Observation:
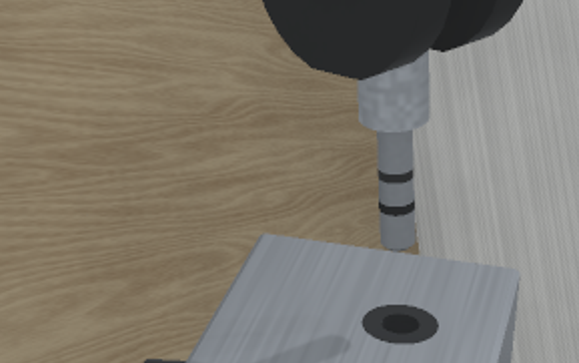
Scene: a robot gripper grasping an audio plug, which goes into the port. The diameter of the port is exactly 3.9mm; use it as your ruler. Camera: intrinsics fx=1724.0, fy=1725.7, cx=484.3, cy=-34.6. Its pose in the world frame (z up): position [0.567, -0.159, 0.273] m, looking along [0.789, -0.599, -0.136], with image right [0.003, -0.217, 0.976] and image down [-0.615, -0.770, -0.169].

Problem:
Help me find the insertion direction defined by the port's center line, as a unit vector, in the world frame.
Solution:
[-0.34, -0.90, -0.28]

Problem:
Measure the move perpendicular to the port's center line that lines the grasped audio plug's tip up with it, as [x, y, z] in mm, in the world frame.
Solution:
[-0.8, 0.0, 0.9]

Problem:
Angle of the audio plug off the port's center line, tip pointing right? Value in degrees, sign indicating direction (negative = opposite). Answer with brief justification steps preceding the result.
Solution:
Tip at [398, 245]
10 mm back along its center line: [395, 154]
If it were straight, that would be at [405, 154]
The difference has a component of 9.4 px left
At about 10.19 px/mm, that's 9.4 / 10.19 = 0.9 mm
Its back end leans asin(0.9 / 10) = 5° that way, so its tip points right
So: +5
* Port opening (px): [400, 324]
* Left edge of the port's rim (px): [380, 322]
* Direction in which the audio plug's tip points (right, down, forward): [0.01, 0.94, 0.33]

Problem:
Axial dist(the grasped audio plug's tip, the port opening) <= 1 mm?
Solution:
No
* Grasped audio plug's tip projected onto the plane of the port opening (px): [392, 319]
